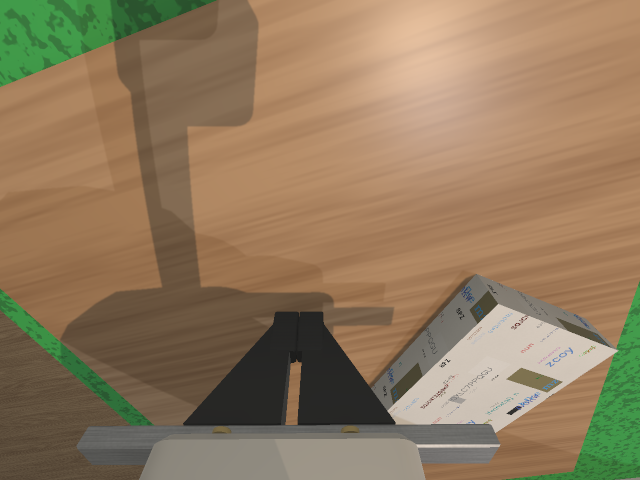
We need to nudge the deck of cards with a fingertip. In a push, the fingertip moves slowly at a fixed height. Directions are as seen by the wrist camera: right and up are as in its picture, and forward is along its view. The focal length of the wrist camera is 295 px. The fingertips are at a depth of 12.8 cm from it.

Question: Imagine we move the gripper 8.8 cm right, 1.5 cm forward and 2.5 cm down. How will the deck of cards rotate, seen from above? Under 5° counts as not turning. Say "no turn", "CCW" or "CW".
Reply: CW
